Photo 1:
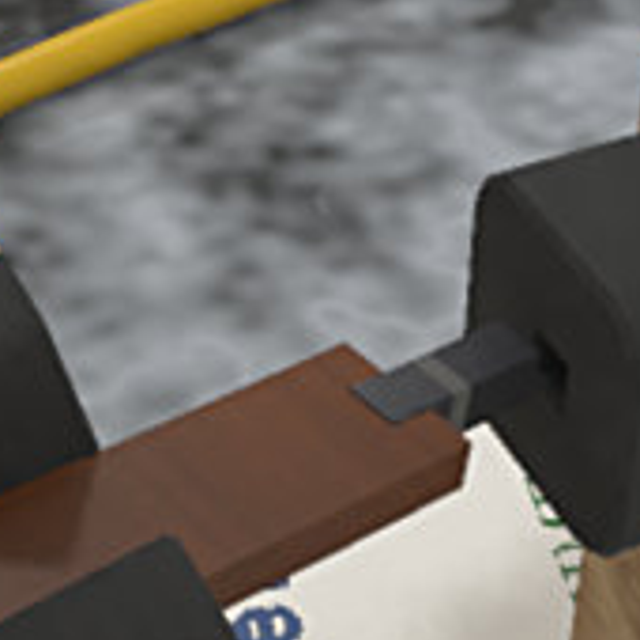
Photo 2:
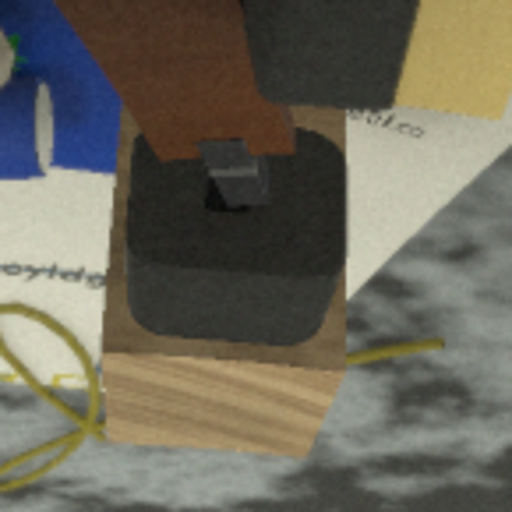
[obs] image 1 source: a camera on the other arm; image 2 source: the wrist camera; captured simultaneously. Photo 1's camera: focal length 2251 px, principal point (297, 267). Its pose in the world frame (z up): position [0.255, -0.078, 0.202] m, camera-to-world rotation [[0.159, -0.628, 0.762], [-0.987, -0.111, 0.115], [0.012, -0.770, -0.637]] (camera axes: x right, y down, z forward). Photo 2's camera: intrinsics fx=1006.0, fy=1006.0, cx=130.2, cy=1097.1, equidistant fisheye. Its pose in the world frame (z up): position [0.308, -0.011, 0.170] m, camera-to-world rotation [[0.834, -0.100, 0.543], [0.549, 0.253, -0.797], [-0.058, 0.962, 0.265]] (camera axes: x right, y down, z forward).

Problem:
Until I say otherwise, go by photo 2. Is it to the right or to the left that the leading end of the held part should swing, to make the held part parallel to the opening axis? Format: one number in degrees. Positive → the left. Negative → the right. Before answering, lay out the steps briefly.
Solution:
Leading end at (249, 189)
20 mm back along its center line: (196, 77)
If it were straight, that would be at (273, 54)
The difference has a component of 72.3 px to the left
At about 13.78 px/mm, that's 72.3 / 13.78 = 5.2 mm
Its rear end leans asin(5.2 / 20) = 15° that way, so its leading end points to the right
So: 15

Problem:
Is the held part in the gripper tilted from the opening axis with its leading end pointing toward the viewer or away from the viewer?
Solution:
Away
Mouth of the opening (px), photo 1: (549, 371)
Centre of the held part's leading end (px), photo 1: (514, 360)
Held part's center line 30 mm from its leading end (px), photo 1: (132, 543)
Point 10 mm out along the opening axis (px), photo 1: (404, 416)
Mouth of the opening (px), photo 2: (228, 195)
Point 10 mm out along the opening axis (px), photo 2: (237, 134)
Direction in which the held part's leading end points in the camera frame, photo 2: [0.29, -0.36, 0.88]
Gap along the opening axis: 1.5 mm
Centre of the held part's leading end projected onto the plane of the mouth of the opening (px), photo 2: (247, 197)
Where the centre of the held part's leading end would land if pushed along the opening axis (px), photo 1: (535, 353)

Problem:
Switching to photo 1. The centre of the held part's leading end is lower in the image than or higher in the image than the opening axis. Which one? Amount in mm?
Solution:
Higher, 1.3 mm

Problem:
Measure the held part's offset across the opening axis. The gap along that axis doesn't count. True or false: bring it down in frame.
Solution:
True

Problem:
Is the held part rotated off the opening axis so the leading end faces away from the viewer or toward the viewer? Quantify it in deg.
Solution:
Away, 17°

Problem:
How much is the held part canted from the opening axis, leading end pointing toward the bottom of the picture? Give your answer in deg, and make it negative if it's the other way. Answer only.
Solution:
-6
